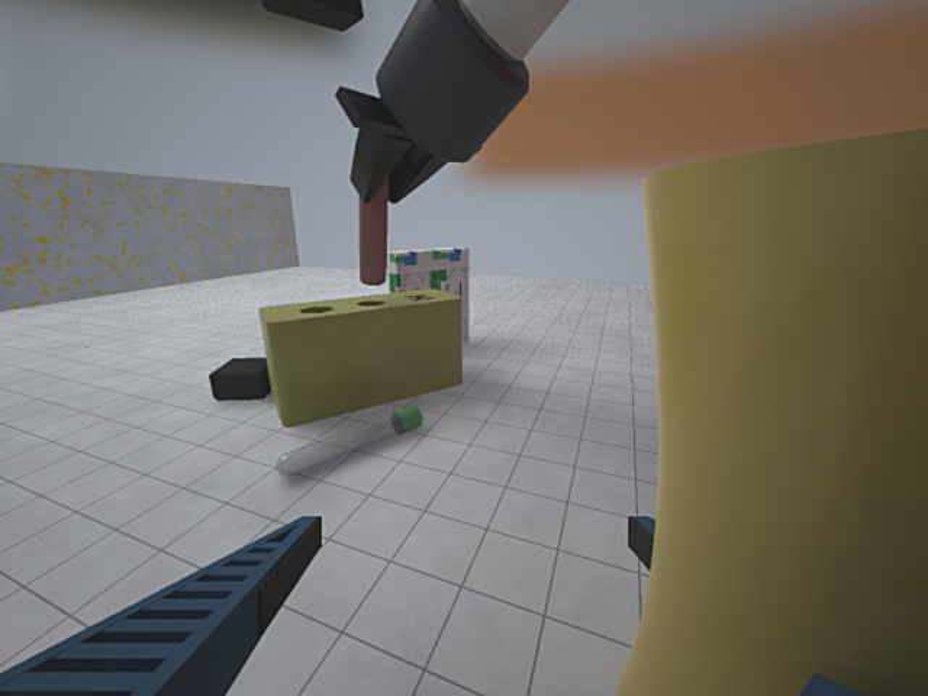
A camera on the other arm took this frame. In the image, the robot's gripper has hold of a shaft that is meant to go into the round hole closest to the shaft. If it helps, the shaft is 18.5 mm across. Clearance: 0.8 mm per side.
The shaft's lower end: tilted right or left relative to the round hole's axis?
Left
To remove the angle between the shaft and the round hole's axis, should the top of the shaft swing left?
Yes
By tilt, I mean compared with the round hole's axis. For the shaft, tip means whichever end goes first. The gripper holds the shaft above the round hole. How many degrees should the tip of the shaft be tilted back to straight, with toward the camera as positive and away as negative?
+6°
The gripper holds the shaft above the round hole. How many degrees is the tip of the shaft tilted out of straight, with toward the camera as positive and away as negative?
-6°
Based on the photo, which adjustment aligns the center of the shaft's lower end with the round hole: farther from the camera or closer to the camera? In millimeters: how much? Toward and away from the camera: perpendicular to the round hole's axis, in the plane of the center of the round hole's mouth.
Unclear from this view: somewhere between 16.0 mm closer and 6.0 mm farther. I'd look again from closer, or from another side.
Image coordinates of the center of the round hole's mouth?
x=371, y=303
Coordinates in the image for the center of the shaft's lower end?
x=373, y=283
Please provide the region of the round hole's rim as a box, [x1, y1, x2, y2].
[357, 300, 385, 306]
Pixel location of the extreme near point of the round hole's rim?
x=371, y=306
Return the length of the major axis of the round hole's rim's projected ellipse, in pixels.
29 px
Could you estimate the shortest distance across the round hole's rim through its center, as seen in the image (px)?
6 px
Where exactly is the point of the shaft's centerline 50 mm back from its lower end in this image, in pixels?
x=373, y=207
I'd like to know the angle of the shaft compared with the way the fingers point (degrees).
44°
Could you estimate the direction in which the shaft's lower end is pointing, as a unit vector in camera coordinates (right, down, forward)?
[-0.09, 0.92, 0.38]
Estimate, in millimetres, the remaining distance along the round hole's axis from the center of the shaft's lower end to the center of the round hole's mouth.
14.4 mm
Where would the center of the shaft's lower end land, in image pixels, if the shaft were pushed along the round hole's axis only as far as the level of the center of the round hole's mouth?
x=374, y=303
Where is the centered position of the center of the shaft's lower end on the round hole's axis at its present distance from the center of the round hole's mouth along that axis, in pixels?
x=370, y=283
